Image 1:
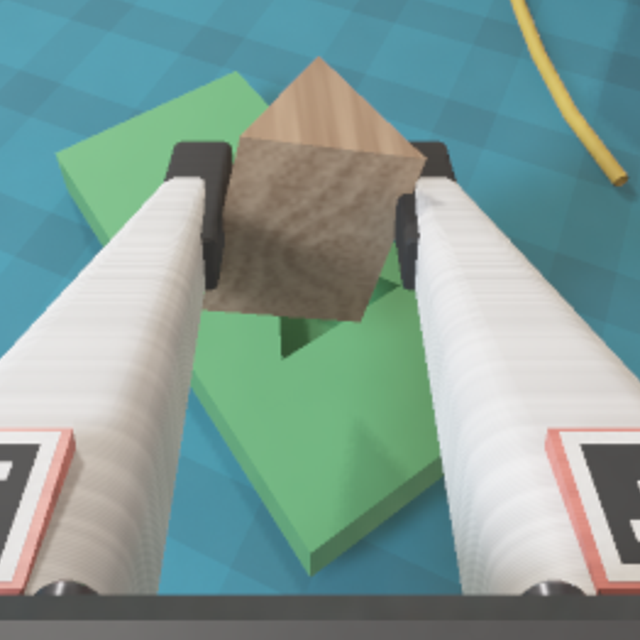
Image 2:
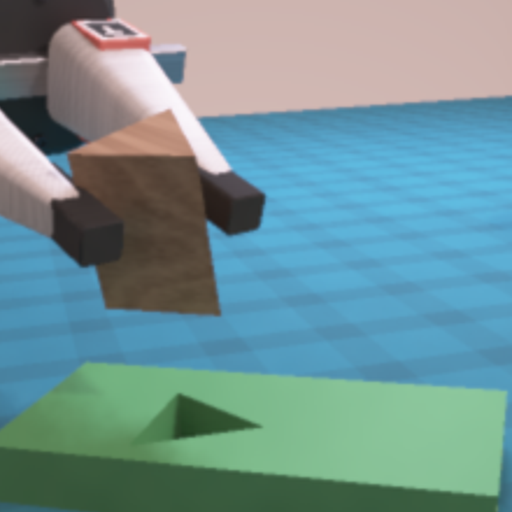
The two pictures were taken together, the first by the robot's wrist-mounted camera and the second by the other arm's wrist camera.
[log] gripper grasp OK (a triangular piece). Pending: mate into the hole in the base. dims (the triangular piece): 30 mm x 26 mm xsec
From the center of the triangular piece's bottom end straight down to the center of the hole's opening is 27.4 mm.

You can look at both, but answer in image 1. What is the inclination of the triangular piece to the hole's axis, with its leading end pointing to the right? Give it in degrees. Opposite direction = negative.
-13
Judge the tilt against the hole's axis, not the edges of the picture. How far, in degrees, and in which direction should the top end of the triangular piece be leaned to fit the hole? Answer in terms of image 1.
13° to the left
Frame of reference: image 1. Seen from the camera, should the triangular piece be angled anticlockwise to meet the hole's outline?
Yes
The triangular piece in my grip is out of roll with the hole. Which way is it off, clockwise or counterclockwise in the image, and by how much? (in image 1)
Clockwise, by 30°.
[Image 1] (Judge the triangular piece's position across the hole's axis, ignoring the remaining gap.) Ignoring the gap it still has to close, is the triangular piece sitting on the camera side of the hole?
Yes
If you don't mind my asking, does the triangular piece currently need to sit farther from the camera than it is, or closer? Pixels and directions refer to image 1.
farther
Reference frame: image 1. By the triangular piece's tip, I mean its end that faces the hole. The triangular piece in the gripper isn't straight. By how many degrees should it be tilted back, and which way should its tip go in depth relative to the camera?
10°, tip away from the camera
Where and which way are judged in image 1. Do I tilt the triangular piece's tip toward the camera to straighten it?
No.
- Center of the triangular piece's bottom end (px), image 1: (279, 280)
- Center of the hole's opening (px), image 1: (318, 291)
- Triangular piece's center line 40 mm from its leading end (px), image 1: (328, 115)
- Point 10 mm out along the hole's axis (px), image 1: (319, 266)
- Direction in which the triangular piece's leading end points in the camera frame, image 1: [-0.22, 0.79, 0.58]
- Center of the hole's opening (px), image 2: (190, 420)
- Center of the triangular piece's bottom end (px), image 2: (174, 293)
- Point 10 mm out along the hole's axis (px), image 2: (187, 382)
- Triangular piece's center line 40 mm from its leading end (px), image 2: (144, 138)
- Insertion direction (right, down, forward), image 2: [0.04, 0.92, 0.39]
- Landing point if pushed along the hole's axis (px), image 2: (182, 395)
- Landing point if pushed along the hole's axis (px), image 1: (282, 350)
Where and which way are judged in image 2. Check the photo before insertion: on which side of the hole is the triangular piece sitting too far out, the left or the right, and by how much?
The left, 1 mm
